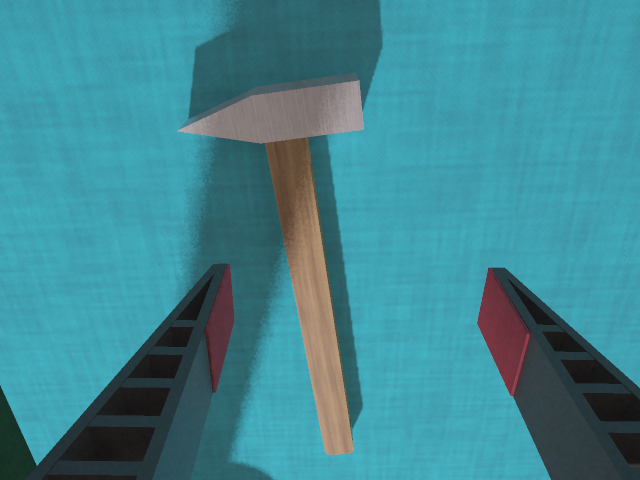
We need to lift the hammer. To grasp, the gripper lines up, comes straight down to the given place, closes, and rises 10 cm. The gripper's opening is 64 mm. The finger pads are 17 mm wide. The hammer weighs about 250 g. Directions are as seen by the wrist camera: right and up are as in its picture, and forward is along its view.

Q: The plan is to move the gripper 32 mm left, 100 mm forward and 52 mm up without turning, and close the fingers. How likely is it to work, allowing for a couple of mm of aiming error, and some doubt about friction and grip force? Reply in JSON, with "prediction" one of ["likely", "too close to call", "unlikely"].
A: {"prediction": "too close to call"}

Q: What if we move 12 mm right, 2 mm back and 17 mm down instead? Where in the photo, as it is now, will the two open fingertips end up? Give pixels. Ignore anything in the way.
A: [277, 360] and [531, 363]

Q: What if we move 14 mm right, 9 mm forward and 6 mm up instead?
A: [288, 267] and [521, 270]

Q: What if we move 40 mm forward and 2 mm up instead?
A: [254, 275] and [442, 277]

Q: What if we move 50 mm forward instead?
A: [257, 277] and [435, 279]

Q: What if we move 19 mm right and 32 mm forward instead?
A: [310, 282] and [508, 284]

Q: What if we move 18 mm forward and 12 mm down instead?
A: [243, 326] and [461, 329]
